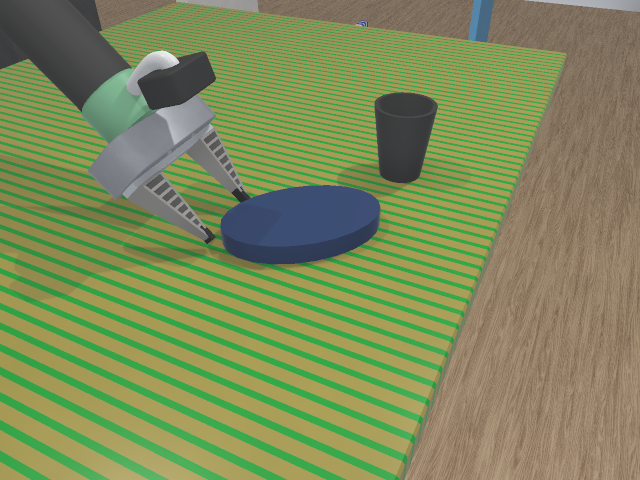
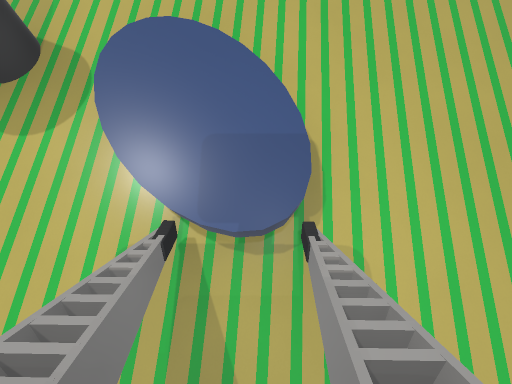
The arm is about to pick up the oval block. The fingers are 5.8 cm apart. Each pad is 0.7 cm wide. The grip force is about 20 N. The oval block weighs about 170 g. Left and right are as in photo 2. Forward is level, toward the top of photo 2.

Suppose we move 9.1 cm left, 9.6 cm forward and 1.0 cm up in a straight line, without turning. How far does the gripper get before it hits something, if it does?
About 0.7 cm
